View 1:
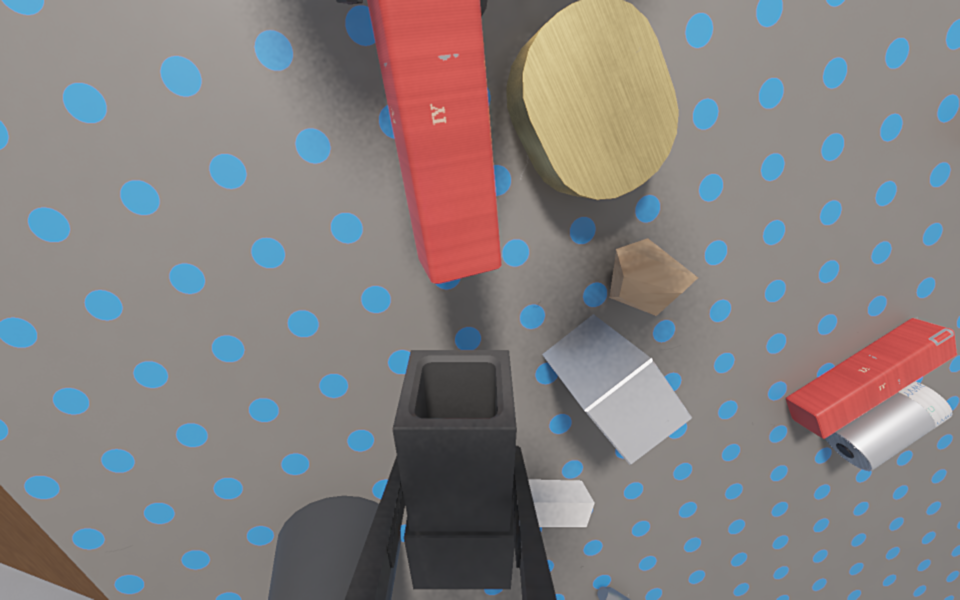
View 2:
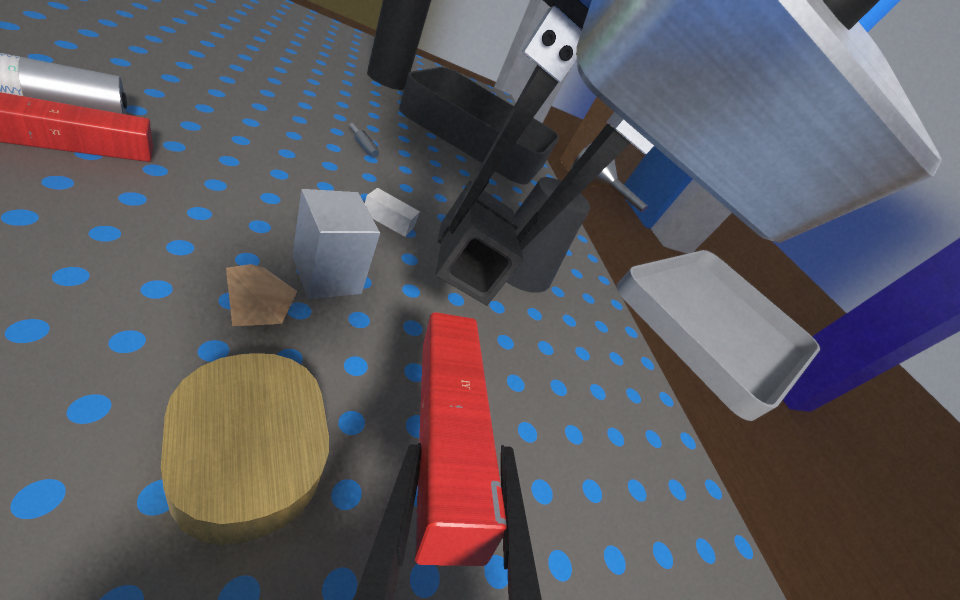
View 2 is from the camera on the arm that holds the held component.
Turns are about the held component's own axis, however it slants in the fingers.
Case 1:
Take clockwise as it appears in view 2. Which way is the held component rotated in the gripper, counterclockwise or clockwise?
Clockwise

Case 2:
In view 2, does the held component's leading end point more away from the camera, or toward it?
Away

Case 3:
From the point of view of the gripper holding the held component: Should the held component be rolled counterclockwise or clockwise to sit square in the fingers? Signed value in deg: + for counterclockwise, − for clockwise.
14.5

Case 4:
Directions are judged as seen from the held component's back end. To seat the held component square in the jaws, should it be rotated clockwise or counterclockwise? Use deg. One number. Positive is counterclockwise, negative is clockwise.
14.5
